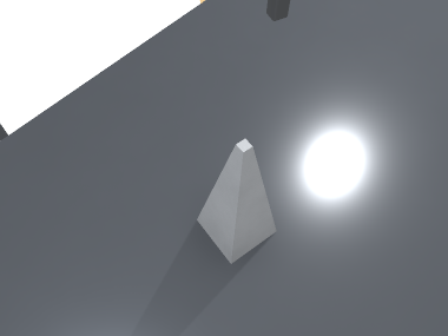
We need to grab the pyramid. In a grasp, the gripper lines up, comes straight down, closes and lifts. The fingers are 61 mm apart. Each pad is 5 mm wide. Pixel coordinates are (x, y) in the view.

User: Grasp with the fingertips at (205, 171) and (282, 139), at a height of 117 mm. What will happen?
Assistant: It's held firmly, and lifts cleanly.
